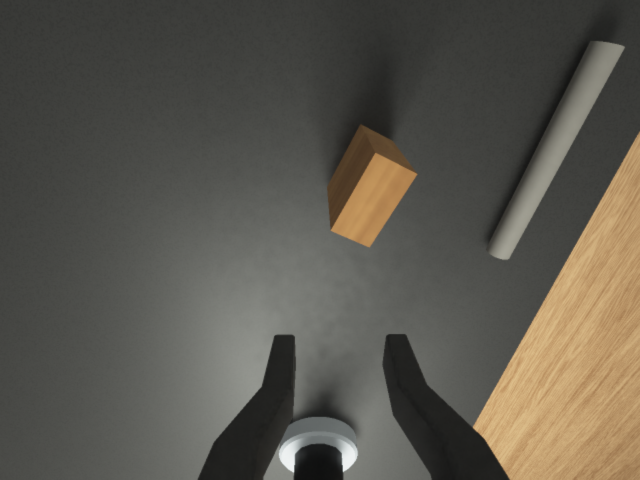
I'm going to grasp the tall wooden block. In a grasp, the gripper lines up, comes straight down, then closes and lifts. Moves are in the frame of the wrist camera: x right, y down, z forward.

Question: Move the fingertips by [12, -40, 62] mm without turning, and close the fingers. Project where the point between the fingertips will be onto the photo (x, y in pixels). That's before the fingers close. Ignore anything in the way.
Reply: [354, 249]

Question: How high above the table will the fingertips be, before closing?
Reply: 73 mm

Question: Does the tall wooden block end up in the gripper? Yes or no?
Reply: No
